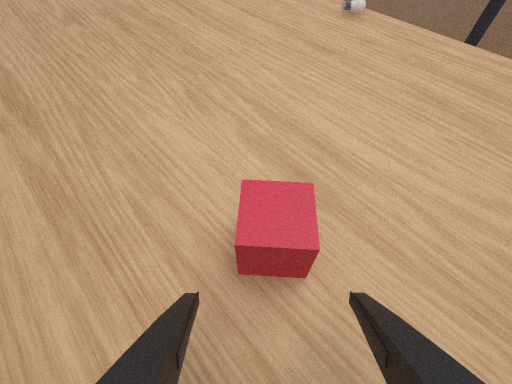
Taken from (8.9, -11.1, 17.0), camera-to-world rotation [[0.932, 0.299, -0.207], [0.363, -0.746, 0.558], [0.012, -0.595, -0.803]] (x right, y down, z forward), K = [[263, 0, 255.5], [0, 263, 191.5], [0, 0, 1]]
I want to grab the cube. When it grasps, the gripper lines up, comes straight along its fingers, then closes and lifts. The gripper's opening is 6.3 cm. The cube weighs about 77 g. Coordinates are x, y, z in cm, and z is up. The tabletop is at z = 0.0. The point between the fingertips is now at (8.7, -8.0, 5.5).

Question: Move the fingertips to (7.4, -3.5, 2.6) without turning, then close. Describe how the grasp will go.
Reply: It's held firmly, and lifts cleanly.
